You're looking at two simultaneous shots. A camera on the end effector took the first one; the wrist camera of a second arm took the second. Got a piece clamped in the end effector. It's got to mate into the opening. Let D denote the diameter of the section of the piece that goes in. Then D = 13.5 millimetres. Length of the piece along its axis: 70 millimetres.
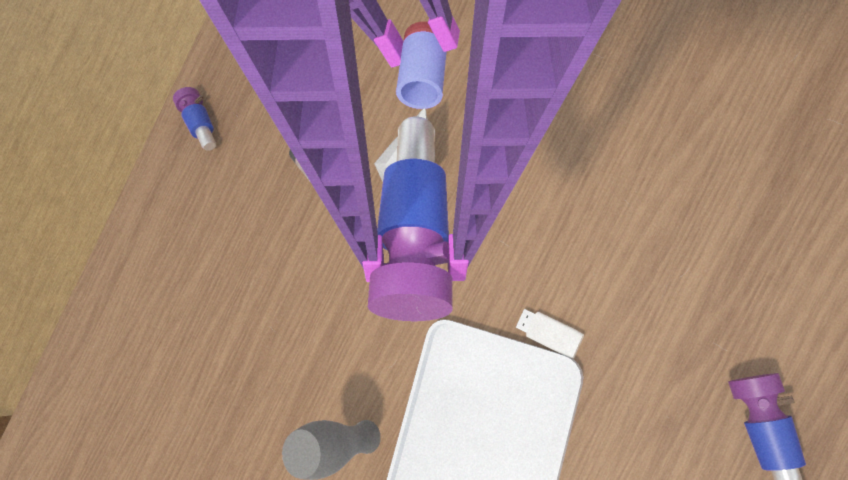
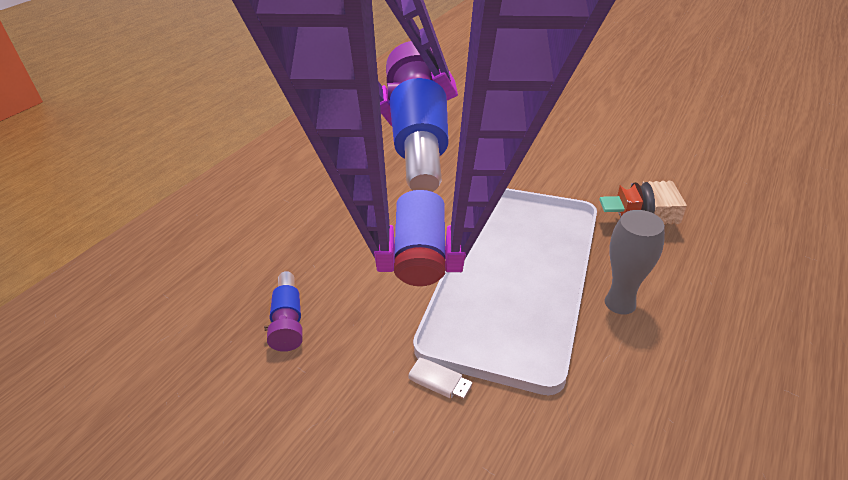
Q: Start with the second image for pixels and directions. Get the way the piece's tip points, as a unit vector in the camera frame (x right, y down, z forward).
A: [0.05, 0.81, -0.59]
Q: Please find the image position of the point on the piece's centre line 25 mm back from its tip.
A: (420, 137)
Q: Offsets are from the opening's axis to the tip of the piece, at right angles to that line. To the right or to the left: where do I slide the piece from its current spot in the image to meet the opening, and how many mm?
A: To the left, 1 mm
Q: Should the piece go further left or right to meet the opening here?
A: left
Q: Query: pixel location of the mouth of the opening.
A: (420, 205)
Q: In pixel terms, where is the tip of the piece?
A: (424, 184)
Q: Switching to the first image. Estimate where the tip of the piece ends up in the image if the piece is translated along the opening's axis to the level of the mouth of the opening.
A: (419, 99)
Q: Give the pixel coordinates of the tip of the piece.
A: (416, 126)
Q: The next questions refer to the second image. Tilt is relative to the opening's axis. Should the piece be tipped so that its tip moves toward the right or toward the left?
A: Its tip should move toward the left.
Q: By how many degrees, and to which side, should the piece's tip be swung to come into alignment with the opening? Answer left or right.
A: 3 degrees, left
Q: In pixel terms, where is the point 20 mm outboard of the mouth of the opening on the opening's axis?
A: (420, 163)
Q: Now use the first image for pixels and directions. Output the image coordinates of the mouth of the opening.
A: (419, 93)
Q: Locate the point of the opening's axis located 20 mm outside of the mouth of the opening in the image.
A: (414, 138)
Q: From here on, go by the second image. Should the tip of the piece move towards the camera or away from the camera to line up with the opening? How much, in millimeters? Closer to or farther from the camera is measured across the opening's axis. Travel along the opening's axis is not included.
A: 3 mm towards
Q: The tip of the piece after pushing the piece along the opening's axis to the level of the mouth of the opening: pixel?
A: (424, 210)
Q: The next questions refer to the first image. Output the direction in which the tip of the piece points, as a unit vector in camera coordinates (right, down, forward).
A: [0.03, -0.90, 0.44]
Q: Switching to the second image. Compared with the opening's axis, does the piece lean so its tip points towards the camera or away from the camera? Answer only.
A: towards
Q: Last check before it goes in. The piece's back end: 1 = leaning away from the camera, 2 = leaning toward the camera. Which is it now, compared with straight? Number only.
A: 1
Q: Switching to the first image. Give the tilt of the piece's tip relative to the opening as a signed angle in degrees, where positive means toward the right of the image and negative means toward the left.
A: -4°
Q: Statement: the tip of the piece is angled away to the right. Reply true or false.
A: false
